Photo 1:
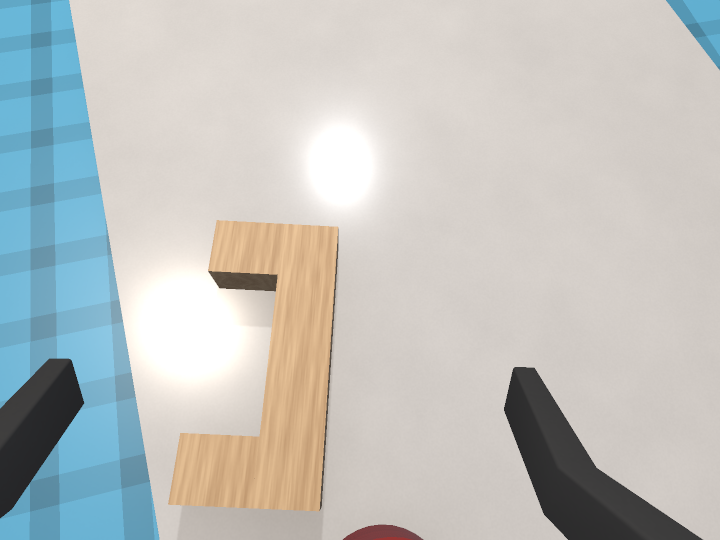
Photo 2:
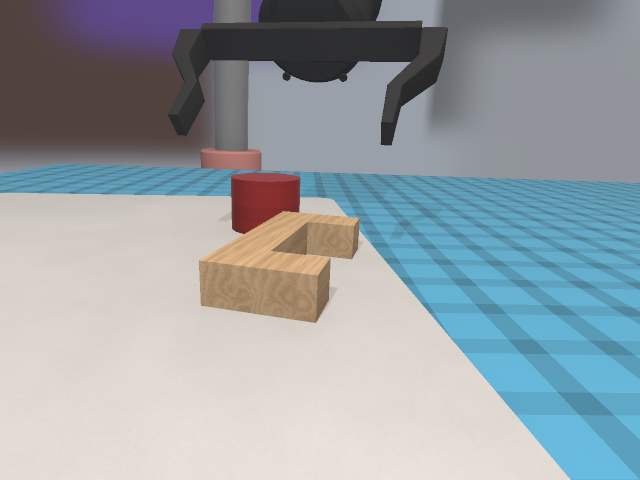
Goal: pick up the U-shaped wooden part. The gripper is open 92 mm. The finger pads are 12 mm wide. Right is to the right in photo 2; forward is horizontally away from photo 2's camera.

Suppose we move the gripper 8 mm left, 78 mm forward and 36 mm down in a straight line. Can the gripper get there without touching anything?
Yes.
